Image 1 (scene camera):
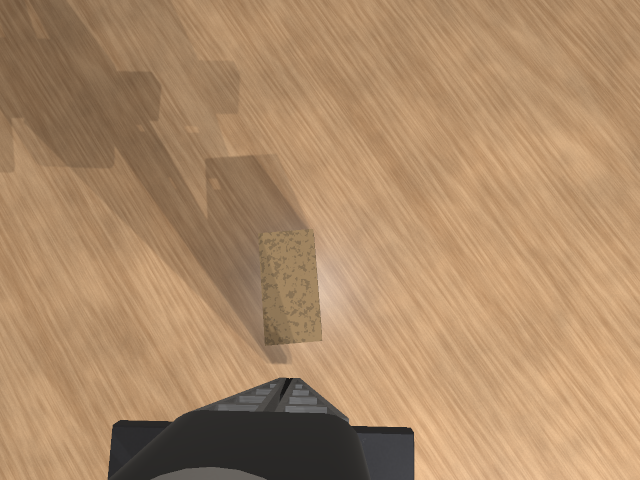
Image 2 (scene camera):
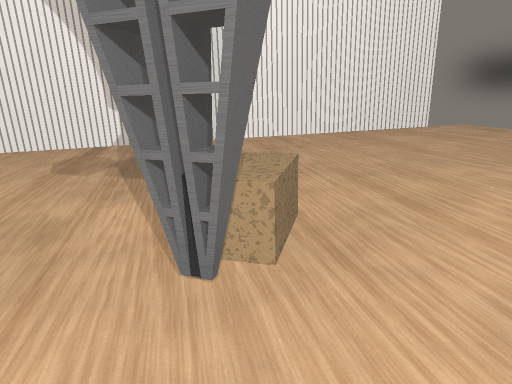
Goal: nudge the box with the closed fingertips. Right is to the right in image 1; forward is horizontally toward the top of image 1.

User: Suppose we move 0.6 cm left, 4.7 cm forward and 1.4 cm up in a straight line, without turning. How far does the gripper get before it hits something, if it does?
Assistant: About 2.4 cm
